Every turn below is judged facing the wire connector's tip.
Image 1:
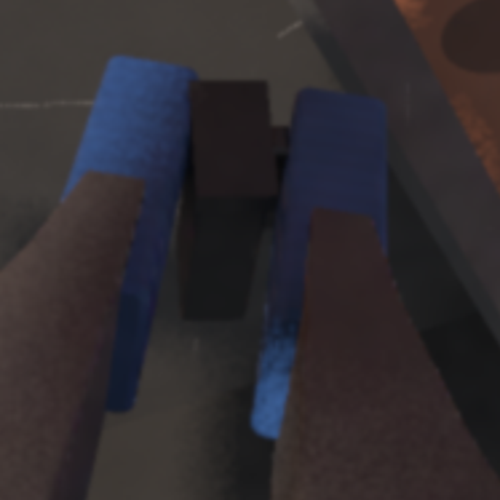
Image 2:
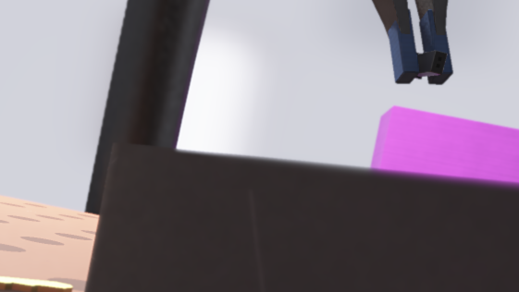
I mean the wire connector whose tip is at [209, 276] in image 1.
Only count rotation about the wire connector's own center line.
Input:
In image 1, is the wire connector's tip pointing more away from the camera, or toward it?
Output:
Away
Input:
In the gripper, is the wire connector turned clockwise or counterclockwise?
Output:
Clockwise
